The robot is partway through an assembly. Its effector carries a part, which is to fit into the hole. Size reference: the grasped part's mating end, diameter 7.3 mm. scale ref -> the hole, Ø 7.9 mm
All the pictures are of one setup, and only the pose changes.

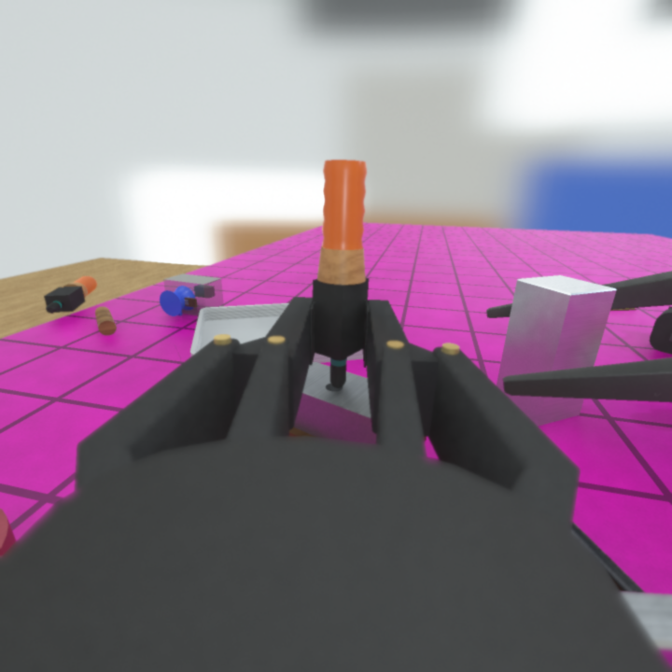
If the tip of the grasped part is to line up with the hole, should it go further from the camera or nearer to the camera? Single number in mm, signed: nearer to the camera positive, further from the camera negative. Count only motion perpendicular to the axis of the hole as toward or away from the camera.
1.2

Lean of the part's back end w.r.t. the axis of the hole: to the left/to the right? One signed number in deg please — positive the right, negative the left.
0

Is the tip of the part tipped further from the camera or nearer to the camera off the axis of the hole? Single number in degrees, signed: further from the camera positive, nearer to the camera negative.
-1

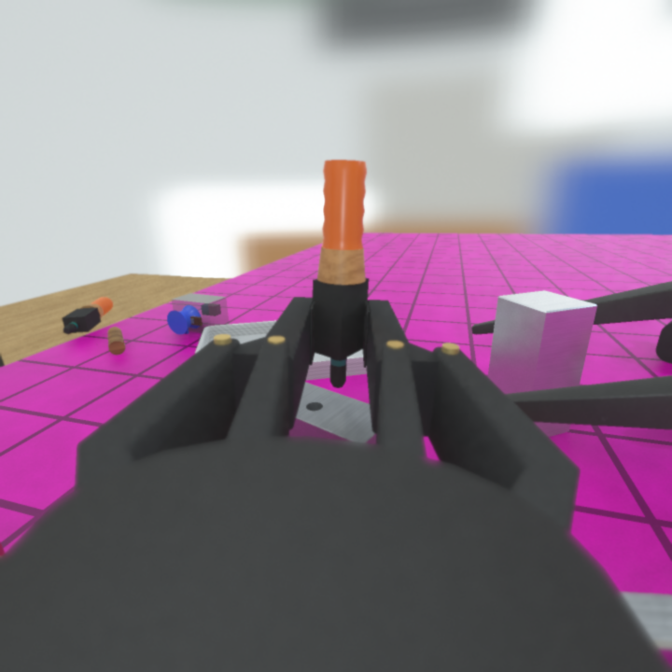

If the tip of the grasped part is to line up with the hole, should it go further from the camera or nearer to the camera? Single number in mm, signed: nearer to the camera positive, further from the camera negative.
-0.8

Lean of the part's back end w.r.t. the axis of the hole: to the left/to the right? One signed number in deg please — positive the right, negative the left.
3

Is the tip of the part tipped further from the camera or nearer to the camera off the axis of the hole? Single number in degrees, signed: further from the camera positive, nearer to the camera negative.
0

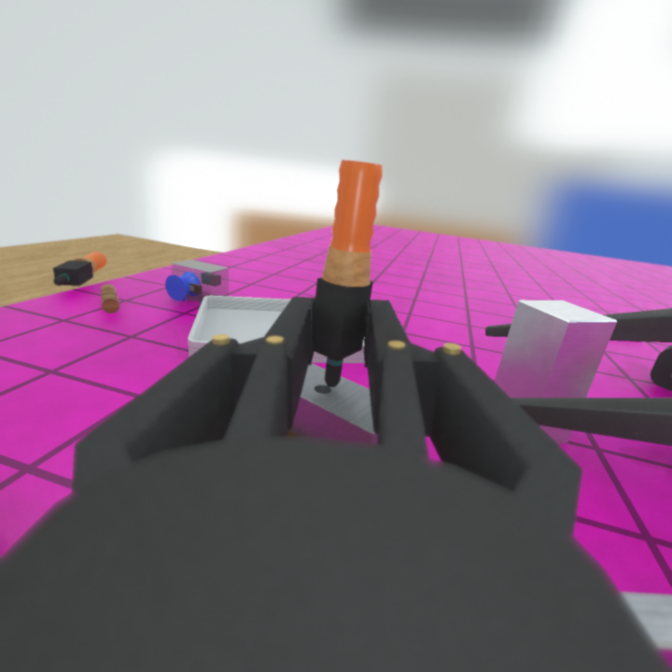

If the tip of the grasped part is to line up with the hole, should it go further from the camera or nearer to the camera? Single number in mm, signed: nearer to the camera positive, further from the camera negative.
2.1

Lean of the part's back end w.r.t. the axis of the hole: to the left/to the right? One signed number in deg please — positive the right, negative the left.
1

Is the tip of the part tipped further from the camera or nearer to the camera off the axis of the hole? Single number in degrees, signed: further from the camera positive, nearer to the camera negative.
0

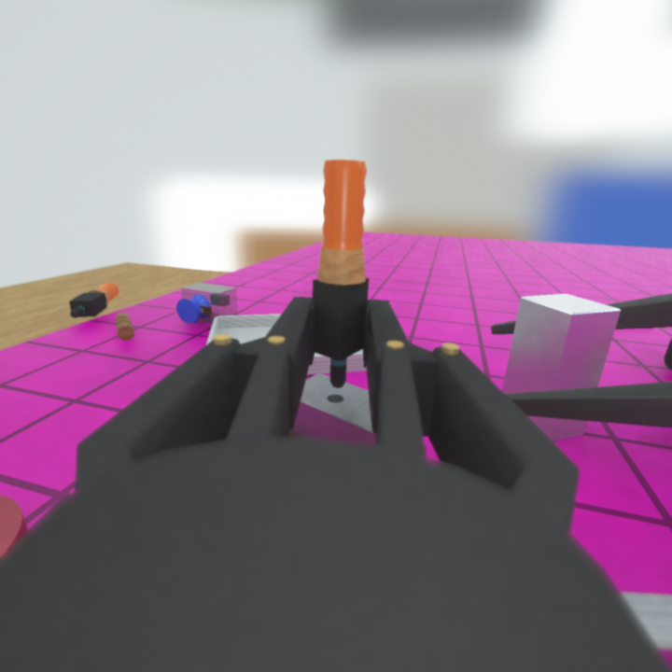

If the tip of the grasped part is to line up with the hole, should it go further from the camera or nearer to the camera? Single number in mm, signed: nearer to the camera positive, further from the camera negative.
-1.2

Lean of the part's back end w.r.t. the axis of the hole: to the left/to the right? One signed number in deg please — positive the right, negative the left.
0

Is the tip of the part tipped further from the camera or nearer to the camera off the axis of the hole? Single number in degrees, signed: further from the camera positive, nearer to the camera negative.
0

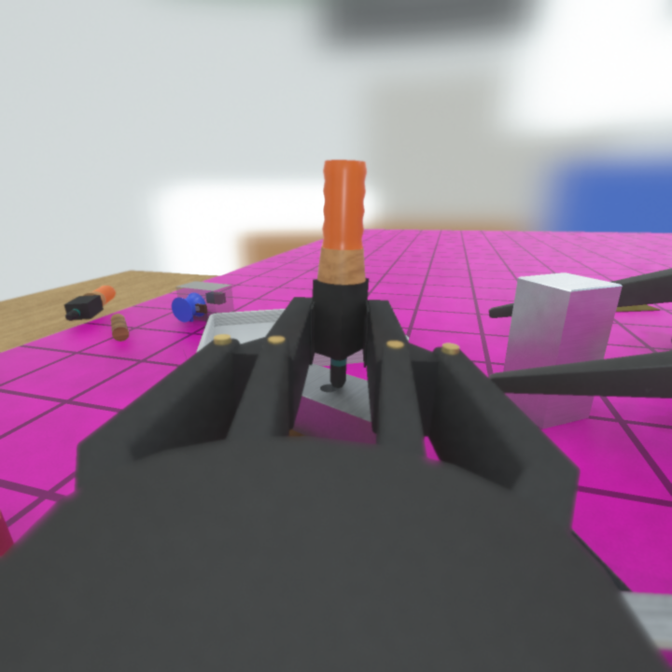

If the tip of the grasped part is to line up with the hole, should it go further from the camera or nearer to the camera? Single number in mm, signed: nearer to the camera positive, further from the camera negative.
1.9

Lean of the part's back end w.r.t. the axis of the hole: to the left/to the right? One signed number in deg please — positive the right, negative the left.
2

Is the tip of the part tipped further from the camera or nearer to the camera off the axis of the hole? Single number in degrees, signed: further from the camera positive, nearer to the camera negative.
0

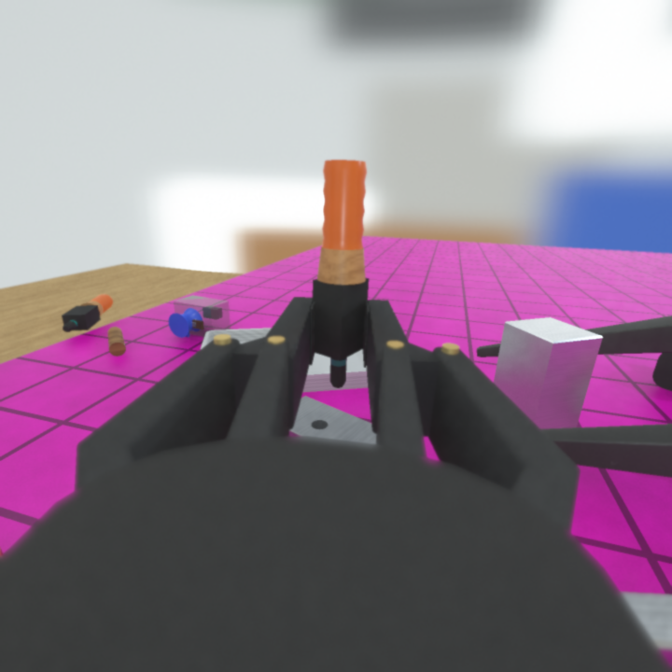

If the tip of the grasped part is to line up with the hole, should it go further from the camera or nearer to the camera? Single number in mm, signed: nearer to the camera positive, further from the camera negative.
1.9

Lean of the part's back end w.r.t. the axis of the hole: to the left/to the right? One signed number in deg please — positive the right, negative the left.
0

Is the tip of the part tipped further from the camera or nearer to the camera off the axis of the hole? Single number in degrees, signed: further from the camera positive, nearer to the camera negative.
0

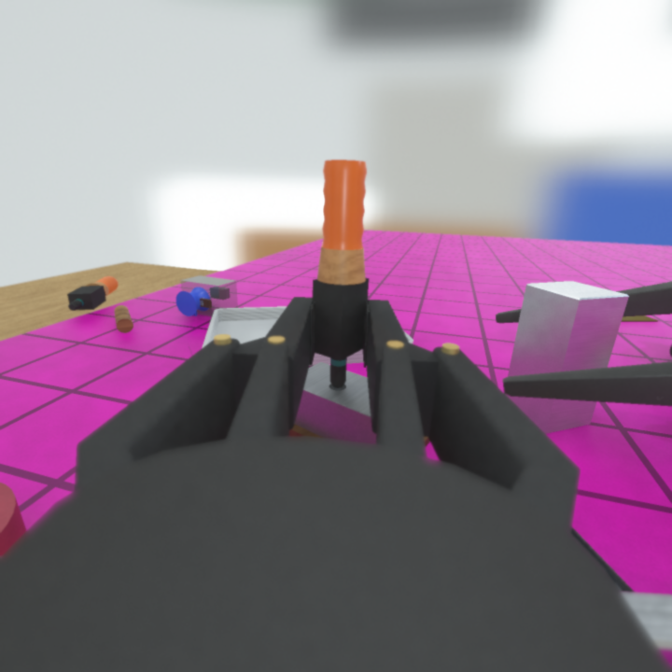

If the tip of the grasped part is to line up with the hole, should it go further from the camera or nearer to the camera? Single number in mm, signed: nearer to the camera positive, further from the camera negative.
0.0

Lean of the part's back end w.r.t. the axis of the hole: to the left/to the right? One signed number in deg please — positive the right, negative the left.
0

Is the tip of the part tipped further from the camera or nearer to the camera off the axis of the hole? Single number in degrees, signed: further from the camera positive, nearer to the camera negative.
0

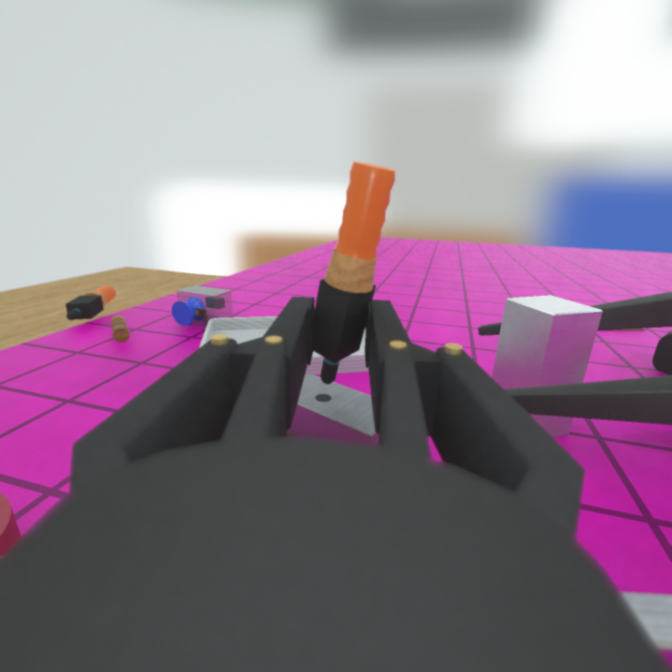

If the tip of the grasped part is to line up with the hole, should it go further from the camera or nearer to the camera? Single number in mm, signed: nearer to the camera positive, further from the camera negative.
-0.6

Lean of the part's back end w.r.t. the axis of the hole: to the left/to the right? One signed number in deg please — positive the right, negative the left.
9

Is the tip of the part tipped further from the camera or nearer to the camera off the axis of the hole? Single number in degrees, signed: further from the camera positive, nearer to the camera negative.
8
